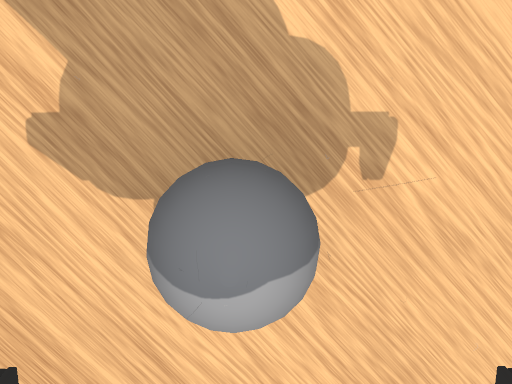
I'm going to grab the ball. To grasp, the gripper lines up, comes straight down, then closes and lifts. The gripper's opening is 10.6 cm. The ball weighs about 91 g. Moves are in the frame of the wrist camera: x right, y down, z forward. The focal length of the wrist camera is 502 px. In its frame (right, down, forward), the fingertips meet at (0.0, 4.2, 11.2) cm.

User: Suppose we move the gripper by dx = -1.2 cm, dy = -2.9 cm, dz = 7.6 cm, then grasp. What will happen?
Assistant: It's held firmly, and lifts cleanly.
